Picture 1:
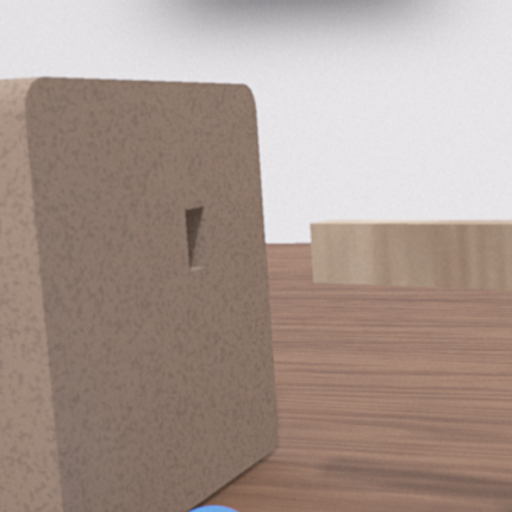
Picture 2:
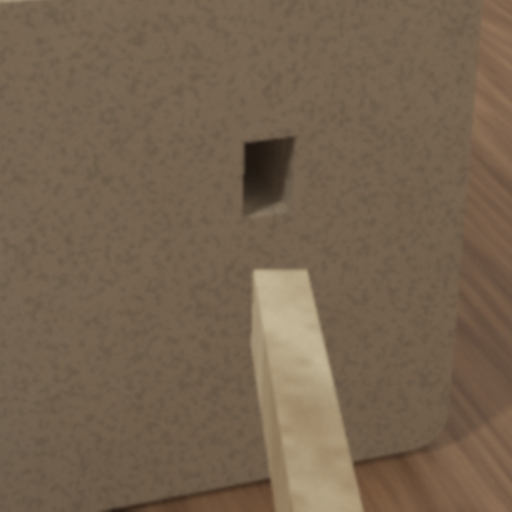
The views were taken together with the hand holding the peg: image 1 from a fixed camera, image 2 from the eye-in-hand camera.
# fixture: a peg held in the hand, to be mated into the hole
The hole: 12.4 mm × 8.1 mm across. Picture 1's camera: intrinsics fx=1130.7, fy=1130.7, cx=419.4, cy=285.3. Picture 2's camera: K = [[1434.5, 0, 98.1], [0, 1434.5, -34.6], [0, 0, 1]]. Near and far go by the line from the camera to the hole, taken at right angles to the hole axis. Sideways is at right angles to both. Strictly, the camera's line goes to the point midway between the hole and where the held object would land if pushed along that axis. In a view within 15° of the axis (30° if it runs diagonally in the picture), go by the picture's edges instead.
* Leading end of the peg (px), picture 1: (322, 250)
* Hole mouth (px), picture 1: (196, 238)
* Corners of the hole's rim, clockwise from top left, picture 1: (184, 209), (203, 206), (208, 266), (189, 272)
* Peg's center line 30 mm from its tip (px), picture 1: (461, 253)
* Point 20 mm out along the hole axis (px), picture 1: (288, 237)
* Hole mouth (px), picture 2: (268, 177)
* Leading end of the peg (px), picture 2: (278, 308)
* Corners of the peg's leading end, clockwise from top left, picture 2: (253, 269), (306, 270), (303, 347), (251, 346)
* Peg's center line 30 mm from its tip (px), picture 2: (307, 460)
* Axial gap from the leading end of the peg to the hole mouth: 32 mm
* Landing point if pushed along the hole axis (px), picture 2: (193, 196)
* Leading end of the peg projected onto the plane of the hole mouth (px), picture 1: (168, 252)

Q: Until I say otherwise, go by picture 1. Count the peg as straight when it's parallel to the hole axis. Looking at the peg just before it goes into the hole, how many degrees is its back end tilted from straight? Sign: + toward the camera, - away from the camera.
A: +17°

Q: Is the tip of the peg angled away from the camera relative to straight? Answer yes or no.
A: yes

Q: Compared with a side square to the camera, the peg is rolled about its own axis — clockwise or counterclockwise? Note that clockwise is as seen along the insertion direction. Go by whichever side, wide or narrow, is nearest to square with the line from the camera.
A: Counterclockwise

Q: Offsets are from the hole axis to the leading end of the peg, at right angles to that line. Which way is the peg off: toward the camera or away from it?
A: Toward the camera, 11 mm.

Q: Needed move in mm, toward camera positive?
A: -11 mm

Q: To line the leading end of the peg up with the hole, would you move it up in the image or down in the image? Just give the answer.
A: Up

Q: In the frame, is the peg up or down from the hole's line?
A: It's down from the line in the frame.
